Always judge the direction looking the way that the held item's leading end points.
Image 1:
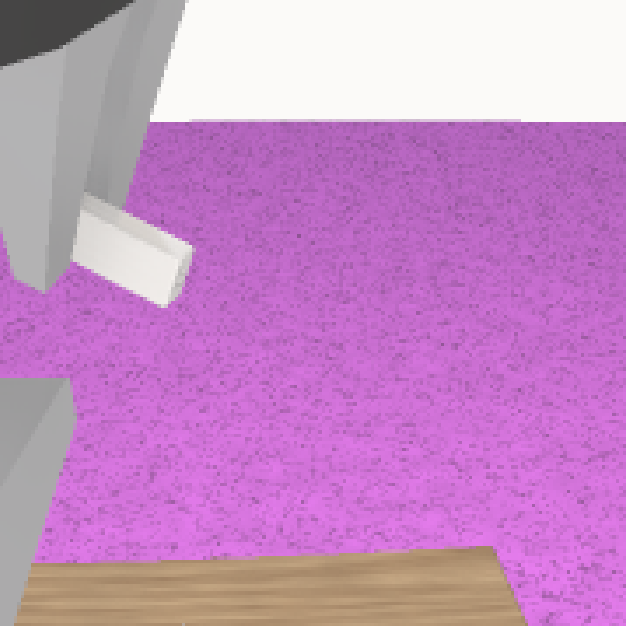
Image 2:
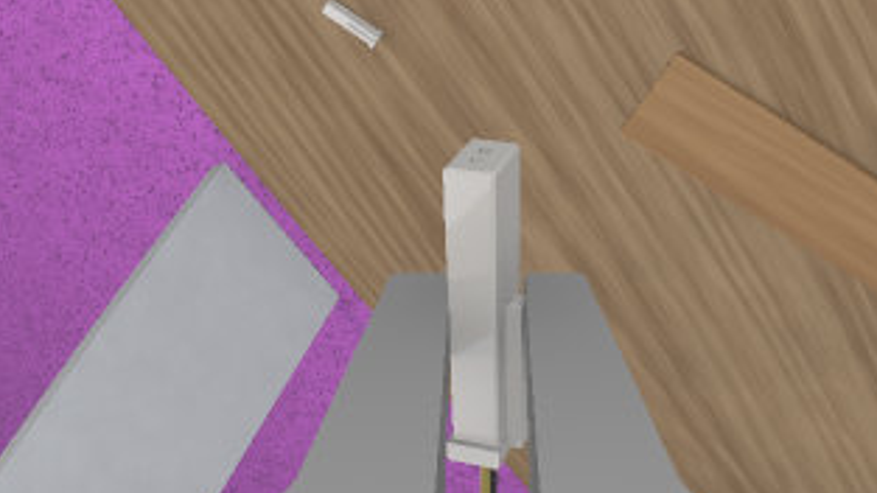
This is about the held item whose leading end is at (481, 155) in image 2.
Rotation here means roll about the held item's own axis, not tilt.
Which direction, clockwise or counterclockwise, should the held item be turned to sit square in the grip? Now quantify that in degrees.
clockwise, 19°

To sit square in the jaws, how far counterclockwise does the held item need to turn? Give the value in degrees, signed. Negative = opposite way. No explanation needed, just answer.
-19
